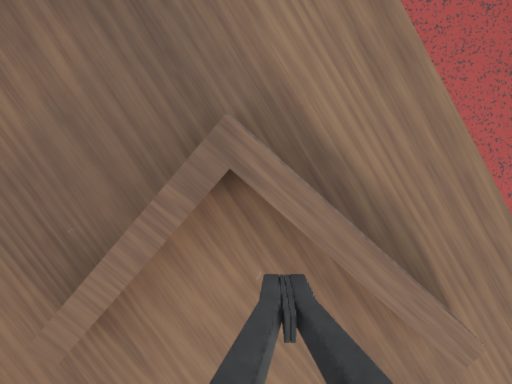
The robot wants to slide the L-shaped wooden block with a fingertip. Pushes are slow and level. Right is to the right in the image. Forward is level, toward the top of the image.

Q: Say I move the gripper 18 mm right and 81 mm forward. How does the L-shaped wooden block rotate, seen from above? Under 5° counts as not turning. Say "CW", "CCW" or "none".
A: CCW

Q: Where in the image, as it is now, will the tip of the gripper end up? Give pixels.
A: (327, 111)

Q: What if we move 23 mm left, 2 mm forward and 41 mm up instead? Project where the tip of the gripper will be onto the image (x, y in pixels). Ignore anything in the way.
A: (227, 328)
